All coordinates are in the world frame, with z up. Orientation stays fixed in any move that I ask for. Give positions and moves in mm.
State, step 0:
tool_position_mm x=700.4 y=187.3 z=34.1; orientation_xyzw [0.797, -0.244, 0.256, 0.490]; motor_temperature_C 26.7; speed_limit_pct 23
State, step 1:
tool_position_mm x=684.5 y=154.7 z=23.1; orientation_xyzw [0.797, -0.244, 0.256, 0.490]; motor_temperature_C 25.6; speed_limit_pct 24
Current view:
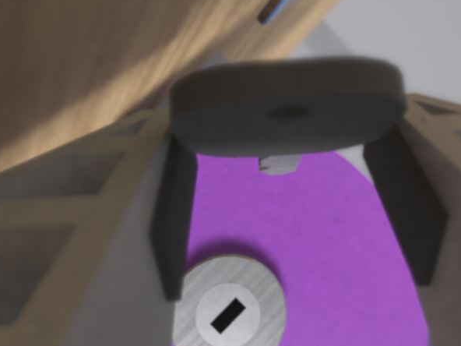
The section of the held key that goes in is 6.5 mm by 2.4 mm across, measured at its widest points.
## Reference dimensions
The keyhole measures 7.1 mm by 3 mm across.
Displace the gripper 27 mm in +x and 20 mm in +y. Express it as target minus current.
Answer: x=27.0 y=20.0 z=0.0
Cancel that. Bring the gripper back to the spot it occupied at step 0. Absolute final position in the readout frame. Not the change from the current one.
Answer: x=700.4 y=187.3 z=34.1
